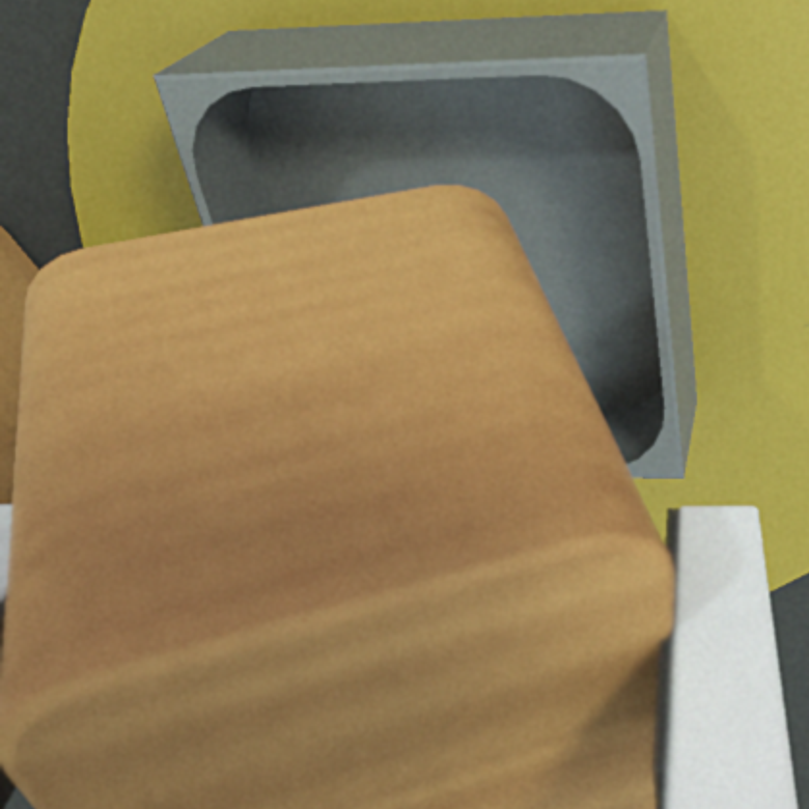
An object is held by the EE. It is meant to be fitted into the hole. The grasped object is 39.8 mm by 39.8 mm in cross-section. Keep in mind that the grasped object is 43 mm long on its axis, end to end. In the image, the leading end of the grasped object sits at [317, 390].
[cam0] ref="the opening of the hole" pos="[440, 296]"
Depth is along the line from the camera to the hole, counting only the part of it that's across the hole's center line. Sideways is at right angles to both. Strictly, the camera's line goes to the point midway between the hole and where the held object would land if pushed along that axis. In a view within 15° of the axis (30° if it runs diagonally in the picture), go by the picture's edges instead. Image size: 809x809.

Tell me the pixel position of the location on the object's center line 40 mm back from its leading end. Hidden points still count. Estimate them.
[396, 748]

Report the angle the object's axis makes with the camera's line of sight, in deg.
40 deg

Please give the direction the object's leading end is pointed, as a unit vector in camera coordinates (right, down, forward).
[-0.36, -0.65, 0.67]

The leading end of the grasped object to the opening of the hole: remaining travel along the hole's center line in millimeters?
14.6 mm

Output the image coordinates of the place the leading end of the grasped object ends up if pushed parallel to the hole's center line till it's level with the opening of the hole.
[369, 317]

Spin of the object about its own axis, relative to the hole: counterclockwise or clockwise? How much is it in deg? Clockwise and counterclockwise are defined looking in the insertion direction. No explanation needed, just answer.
clockwise, 4 deg

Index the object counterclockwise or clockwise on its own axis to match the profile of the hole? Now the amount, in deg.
counterclockwise, 4 deg

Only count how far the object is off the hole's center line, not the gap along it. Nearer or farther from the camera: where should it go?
nearer

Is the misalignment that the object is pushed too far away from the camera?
Yes

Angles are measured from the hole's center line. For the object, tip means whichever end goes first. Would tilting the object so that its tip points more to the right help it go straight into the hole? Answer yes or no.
yes

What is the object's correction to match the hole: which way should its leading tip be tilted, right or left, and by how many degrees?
Right, 28 degrees

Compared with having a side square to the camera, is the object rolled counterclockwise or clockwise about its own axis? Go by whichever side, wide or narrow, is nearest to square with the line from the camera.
counterclockwise
